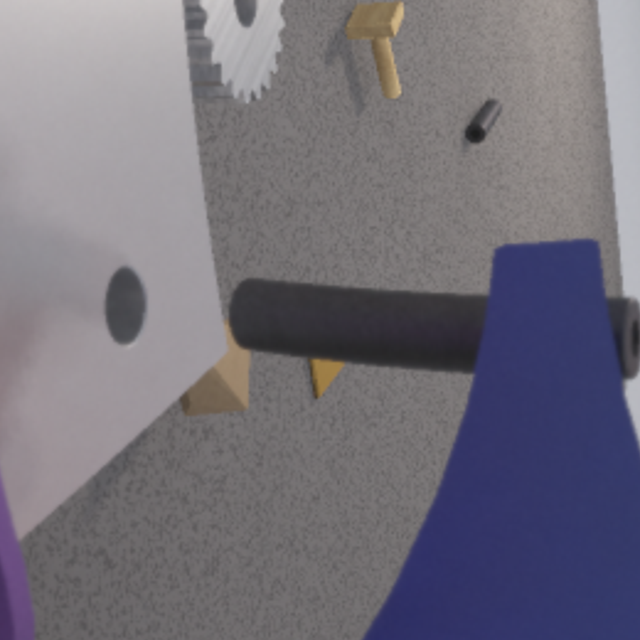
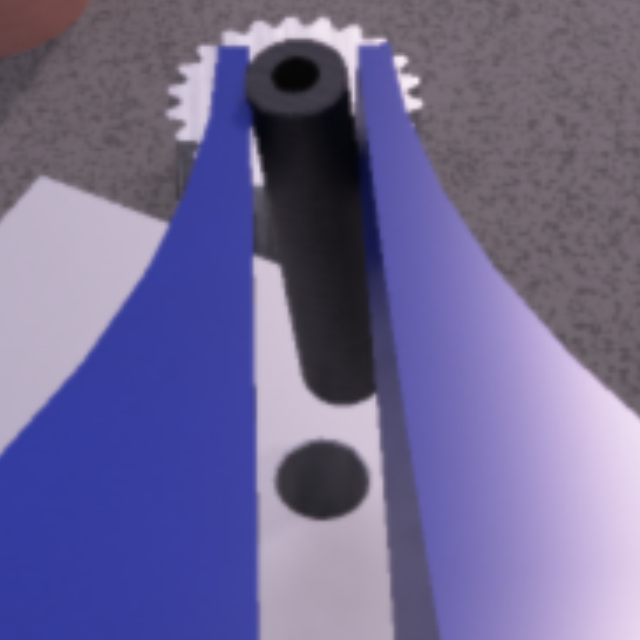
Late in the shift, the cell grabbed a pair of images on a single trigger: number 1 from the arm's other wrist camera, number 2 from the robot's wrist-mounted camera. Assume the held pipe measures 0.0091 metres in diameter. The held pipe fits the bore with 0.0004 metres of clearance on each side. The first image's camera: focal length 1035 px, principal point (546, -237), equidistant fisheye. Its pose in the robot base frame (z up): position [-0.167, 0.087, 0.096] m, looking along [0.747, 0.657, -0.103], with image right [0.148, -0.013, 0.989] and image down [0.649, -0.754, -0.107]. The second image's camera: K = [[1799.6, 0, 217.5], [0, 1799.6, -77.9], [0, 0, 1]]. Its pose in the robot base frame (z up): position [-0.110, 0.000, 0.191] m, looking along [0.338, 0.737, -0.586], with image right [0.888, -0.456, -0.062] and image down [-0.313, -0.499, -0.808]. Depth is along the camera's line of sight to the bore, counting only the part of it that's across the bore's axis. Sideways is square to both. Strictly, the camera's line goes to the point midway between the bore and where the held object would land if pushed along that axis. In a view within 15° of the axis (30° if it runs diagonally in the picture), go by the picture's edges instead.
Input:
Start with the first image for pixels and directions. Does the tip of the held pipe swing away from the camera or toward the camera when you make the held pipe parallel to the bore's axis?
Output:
Toward
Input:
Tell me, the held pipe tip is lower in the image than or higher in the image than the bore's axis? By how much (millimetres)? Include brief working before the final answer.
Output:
Tip at (249, 313), bore at (127, 306)
Gap along the axis ≈ 14.8 mm
Pushed straight in, it lands at (142, 305)
Its miss has a component of 2.7 px up in the image
Scale that way ≈ 7.79 px/mm
Offset = 2.7 / 7.79 = 0.3 mm
So: 0.3 mm higher
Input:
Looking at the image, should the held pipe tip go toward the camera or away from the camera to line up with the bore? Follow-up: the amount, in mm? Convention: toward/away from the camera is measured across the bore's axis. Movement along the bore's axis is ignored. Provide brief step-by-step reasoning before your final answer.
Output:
The first image: tip at (249, 313), bore at (127, 306)
The second image: tip at (344, 367), bore at (322, 478)
Let g be the gap along the axis, d the offset away from the first image's camera, and s the offset downward in the first image
s ≈ -0.3 mm
In the first image it looks 14.7 mm out along the axis: 0.86 g + 0.51 d = 14.7
In the second image it looks 2.8 mm across the axis (right is positive): 0.79 d + 0.62 s = 2.8
Solving: g = 14.9 mm, d = 3.8 mm
So: 3.8 mm toward
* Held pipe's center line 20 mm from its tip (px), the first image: (401, 329)
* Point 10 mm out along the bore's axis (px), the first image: (199, 313)
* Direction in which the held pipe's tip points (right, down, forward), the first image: [-0.96, 0.13, 0.26]
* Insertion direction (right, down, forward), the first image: [-0.99, 0.11, 0.10]
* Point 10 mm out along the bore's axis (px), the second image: (319, 418)
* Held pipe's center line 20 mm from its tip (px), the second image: (325, 254)
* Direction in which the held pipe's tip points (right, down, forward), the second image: [0.14, 0.71, 0.69]
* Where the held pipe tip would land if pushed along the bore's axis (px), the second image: (347, 457)
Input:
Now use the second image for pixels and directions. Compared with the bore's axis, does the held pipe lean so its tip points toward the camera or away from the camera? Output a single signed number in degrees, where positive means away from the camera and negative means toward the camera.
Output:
8
